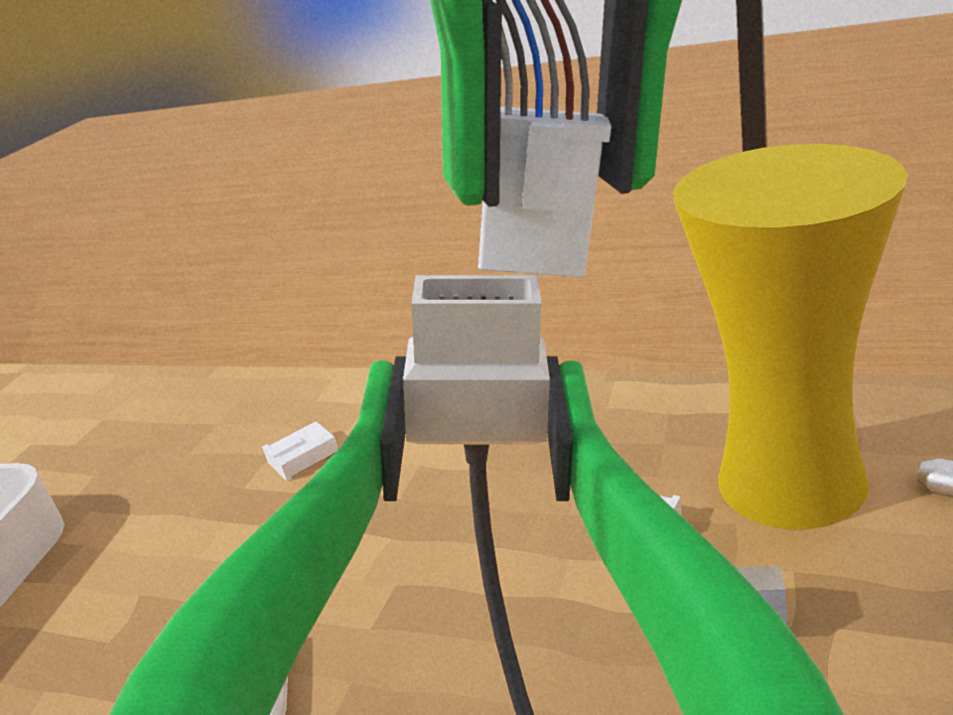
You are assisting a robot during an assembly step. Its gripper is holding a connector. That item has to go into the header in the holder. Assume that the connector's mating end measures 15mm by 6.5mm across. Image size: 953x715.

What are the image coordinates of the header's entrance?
x=476, y=288

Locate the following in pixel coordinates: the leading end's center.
x=531, y=266

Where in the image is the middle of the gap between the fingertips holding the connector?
x=548, y=189

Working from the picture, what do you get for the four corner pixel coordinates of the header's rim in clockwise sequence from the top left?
x=423, y=278, x=529, y=278, x=532, y=299, x=420, y=299

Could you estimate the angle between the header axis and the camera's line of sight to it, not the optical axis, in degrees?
65°

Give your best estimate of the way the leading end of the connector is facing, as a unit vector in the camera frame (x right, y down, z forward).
[-0.06, 0.88, 0.47]

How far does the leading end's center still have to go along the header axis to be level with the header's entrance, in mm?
2.8 mm

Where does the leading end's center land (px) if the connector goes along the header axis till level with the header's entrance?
x=530, y=283

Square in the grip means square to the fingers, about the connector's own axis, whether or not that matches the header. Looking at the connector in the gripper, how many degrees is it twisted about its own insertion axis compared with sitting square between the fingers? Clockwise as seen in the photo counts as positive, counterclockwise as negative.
19°

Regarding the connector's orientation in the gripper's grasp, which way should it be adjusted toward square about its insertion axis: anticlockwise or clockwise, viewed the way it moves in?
Anticlockwise

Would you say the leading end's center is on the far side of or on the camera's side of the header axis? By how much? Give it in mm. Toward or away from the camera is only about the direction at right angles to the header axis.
far side, 2.0 mm

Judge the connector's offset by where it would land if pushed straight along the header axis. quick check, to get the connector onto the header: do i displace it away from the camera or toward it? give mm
toward the camera, 2.0 mm

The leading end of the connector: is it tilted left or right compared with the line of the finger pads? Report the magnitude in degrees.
left, 4°

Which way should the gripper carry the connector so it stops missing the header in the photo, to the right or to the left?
It should carry it to the left.

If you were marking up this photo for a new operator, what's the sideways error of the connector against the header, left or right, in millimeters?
Right, 7.8 mm

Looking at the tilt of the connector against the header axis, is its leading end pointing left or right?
left

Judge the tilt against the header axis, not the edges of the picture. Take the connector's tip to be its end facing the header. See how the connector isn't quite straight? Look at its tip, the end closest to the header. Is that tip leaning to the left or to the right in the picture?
Left

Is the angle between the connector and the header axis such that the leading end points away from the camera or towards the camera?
towards

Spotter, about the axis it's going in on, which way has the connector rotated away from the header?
Clockwise
